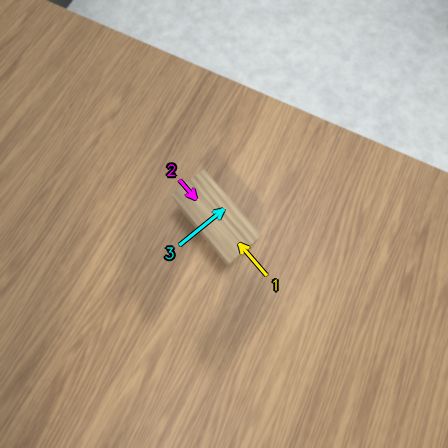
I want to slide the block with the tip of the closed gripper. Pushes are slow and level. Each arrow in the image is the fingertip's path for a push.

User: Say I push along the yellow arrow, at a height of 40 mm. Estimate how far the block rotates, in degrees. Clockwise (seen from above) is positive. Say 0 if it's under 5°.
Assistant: 0
